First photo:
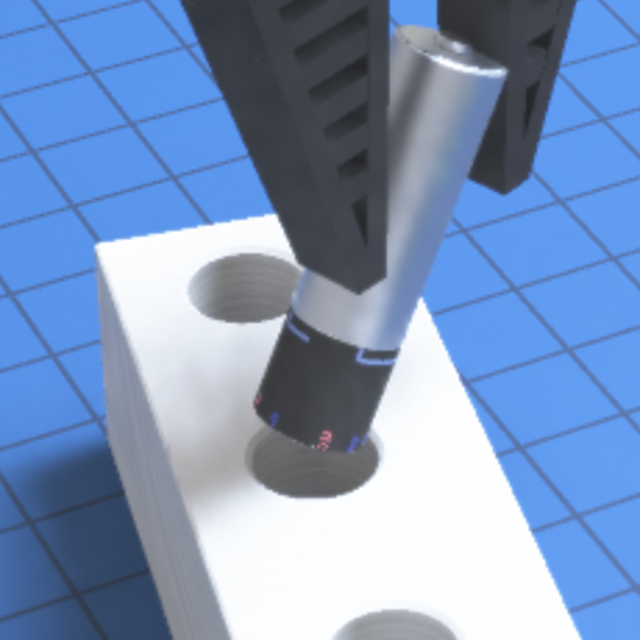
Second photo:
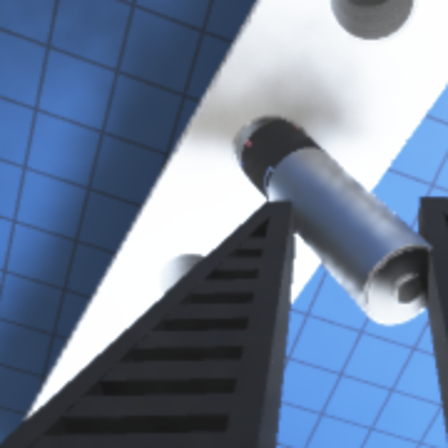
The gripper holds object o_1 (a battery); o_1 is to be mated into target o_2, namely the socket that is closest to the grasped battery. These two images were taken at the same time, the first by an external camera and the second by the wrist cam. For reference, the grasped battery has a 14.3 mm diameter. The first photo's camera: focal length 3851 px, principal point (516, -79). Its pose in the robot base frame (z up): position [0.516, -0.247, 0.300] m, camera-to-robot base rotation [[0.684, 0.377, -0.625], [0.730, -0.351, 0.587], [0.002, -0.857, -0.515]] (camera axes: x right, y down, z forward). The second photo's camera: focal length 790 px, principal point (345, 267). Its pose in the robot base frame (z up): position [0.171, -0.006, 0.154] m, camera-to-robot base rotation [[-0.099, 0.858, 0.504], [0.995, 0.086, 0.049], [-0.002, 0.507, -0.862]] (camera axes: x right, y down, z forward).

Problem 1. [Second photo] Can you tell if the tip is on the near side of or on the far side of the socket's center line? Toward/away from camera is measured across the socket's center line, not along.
Near side
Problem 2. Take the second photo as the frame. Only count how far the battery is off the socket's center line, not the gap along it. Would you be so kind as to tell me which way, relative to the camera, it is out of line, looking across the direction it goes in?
Toward the camera
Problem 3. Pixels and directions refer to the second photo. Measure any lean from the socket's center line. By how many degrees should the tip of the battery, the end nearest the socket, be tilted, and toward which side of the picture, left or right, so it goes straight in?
27° to the right
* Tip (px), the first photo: (307, 426)
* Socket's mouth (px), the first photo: (315, 454)
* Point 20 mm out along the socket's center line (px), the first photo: (310, 321)
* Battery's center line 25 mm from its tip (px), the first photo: (378, 239)
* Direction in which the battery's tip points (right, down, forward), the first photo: [-0.35, 0.92, 0.19]
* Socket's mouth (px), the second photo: (273, 155)
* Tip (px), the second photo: (274, 154)
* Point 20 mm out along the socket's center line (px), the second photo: (264, 198)
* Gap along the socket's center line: 3.2 mm
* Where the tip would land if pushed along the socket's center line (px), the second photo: (275, 148)
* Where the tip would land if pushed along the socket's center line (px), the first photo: (308, 447)
